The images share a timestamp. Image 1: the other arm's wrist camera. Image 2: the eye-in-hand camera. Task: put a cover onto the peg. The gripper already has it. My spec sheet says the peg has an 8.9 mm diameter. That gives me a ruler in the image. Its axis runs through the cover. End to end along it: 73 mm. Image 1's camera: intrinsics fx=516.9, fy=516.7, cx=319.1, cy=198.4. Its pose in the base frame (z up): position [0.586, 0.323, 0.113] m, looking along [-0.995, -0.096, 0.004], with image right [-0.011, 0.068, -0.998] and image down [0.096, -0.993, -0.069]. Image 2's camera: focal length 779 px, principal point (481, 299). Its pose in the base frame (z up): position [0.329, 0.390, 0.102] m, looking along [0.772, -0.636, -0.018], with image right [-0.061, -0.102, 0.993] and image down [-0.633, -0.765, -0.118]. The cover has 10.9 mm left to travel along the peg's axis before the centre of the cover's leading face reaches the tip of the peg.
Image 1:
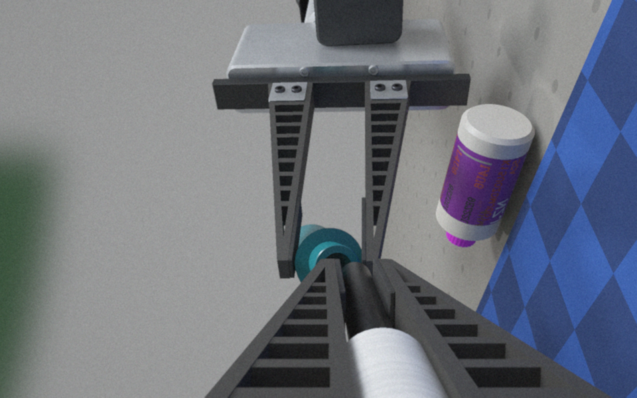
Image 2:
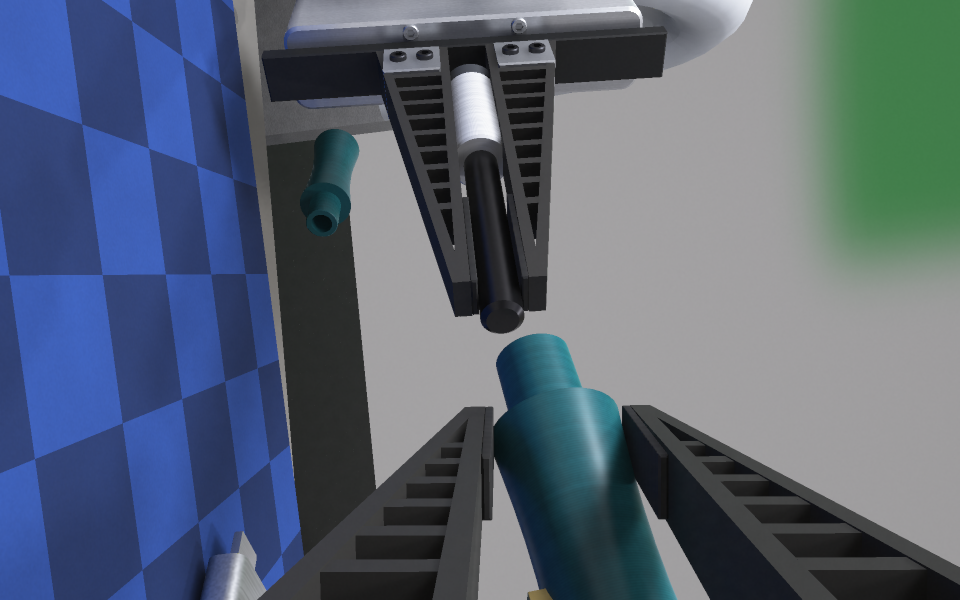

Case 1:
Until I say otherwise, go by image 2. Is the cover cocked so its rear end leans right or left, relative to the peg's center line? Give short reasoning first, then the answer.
Leading end at (531, 357)
30 mm back along its center line: (576, 498)
If it were straight, that would be at (555, 488)
The difference has a component of 19.7 px right
At about 6.27 px/mm, that's 19.7 / 6.27 = 3.1 mm
Its rear end leans asin(3.1 / 30) = 6° that way, so its leading end points left
Final answer: Right
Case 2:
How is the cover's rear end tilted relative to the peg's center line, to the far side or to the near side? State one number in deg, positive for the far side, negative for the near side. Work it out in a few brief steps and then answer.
Leading end at (531, 357)
30 mm back along its center line: (576, 498)
If it were straight, that would be at (555, 488)
The difference has a component of 15.4 px to the far side
At about 3.8 px/mm, that's 15.4 / 3.8 = 4.1 mm
Its rear end leans asin(4.1 / 30) = 8° that way, so its leading end points to the near side
Final answer: 8
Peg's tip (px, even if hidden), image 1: (354, 276)
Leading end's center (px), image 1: (337, 267)
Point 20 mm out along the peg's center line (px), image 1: (350, 261)
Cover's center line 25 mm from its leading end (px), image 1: (326, 260)
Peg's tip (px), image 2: (502, 321)
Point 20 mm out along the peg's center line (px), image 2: (513, 394)
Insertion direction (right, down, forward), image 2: [-0.07, -0.63, 0.77]
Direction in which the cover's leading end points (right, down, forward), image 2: [-0.19, -0.71, 0.68]
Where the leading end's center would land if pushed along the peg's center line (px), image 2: (525, 319)
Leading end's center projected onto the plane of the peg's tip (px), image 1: (338, 276)
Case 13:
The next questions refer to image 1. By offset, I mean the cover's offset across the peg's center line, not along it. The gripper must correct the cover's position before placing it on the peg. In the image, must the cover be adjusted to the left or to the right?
To the right
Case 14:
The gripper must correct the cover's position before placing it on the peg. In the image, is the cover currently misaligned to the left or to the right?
To the left
